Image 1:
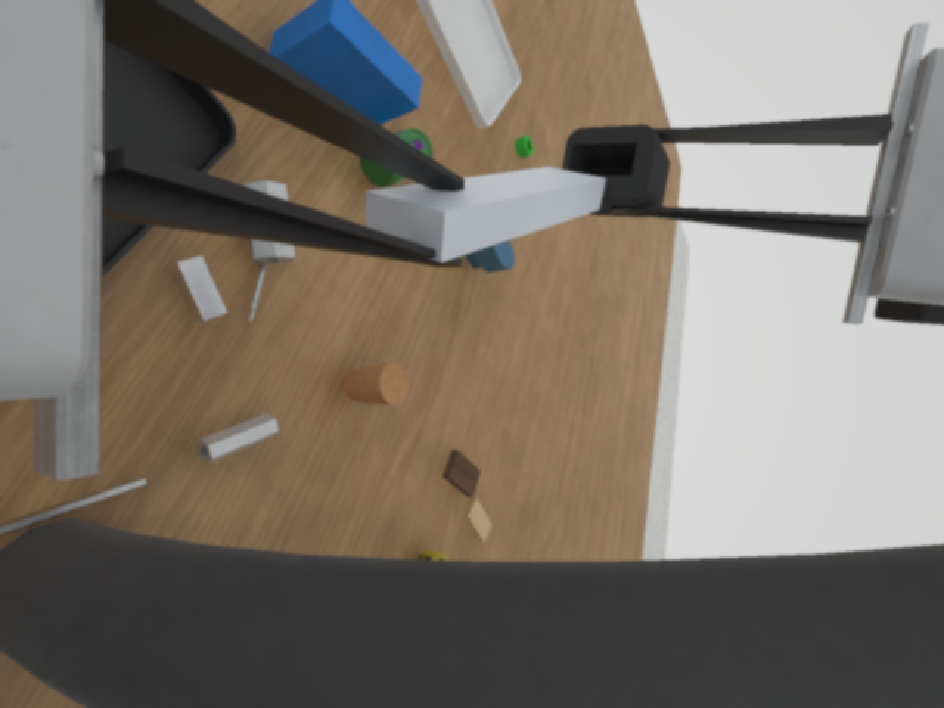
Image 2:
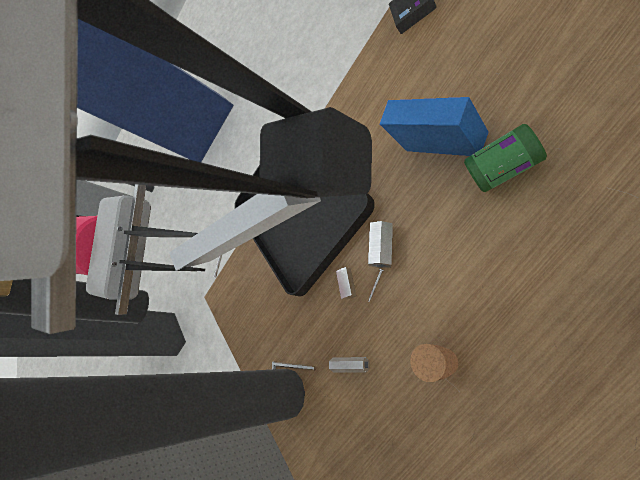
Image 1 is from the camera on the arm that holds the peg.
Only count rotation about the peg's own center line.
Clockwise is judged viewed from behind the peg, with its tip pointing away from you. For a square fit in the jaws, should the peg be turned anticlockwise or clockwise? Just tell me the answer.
Anticlockwise

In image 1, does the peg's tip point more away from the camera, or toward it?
Away

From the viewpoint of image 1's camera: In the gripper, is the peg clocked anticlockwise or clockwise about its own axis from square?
Clockwise

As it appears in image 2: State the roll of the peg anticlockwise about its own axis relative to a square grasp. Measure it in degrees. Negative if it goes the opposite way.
19

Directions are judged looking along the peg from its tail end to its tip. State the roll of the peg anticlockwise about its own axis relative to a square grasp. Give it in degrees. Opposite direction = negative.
-19
